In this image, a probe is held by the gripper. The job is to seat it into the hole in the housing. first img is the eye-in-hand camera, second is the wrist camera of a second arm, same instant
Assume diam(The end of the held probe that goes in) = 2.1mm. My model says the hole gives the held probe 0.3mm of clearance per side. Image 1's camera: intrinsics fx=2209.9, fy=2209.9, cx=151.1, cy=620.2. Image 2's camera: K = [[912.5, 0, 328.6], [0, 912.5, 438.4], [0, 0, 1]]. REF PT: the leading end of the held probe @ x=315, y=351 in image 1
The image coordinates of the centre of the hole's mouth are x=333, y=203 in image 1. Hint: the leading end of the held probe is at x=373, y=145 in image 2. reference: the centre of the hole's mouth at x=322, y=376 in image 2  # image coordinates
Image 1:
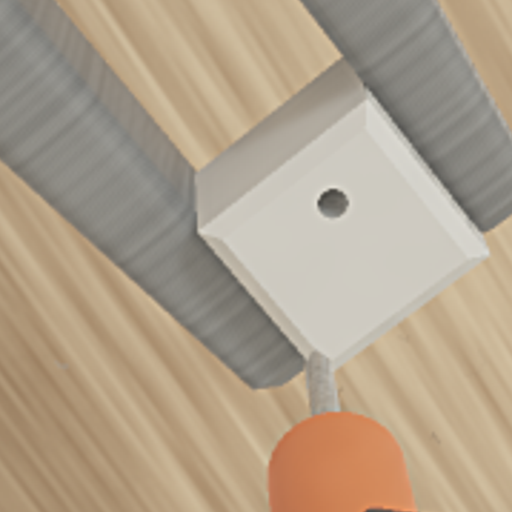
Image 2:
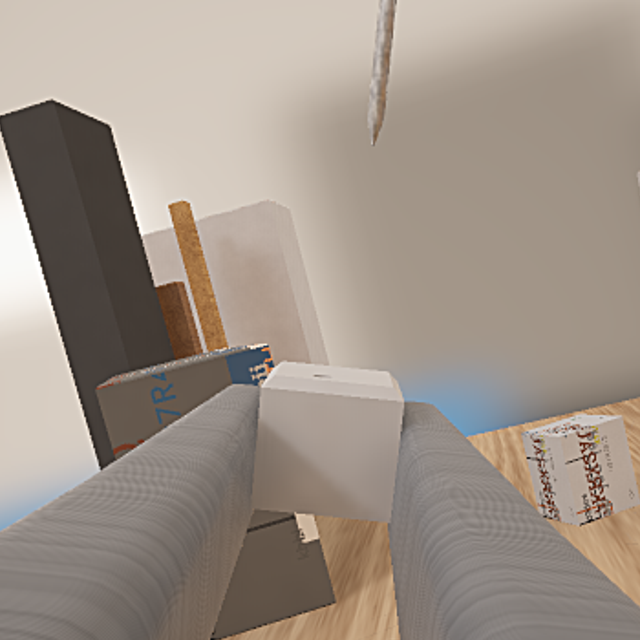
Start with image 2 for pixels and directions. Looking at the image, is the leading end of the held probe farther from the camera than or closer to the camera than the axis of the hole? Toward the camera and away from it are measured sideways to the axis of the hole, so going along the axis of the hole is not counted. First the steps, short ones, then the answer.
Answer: Image 2: tip at x=373, y=145, hole at x=322, y=376
Image 1: tip at x=315, y=351, hole at x=333, y=203
Let g be the gap along the axis, d the offset away from image 2's camera, and s the offset to the right in image 2
s ≈ 3.5 mm
In image 2 it looks 29.1 mm out along the axis: 0.99 g + 0.14 d = 29.1
In image 1 it looks 10.2 mm out along the axis: 0.33 g + 0.85 d + 0.41 s = 10.2
Solving: g = 29.6 mm, d = -1.2 mm
Answer: Closer

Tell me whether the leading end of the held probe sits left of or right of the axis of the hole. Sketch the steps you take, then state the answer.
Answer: Tip at x=373, y=145, hole at x=322, y=376
Gap along the axis ≈ 29.5 mm
Pushed straight in, it lands at x=348, y=379
Its miss has a component of 26.8 px right
Scale that way ≈ 7.59 px/mm
Offset = 26.8 / 7.59 = 3.5 mm
Answer: Right

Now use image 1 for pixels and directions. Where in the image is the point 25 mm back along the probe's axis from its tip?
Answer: x=340, y=499

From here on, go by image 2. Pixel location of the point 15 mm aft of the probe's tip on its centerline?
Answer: x=386, y=17

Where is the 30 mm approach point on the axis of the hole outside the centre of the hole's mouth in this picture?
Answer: x=345, y=140

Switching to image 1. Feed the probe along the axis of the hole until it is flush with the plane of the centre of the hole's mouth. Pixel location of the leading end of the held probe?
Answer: x=293, y=220
